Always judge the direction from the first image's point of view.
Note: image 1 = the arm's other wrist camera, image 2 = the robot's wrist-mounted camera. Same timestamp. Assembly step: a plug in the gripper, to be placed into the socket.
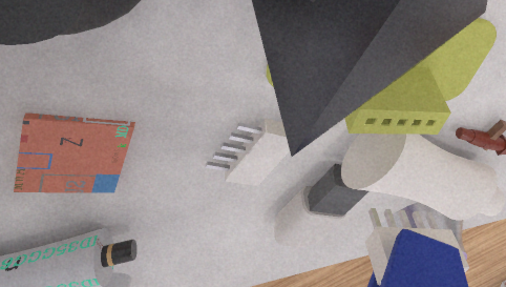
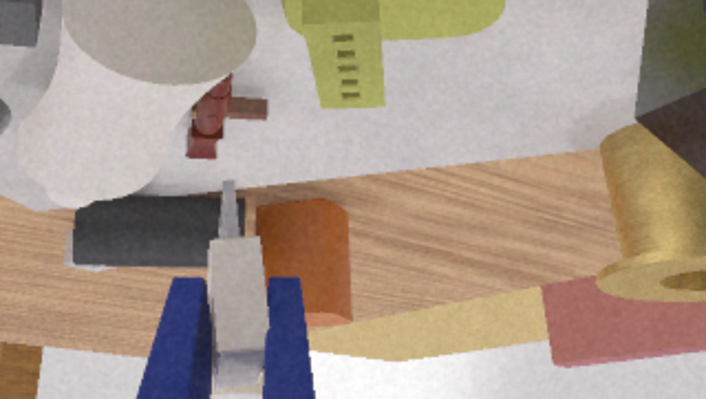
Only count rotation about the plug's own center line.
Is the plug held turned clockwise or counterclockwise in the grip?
clockwise

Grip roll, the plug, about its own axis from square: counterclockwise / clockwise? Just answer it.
clockwise
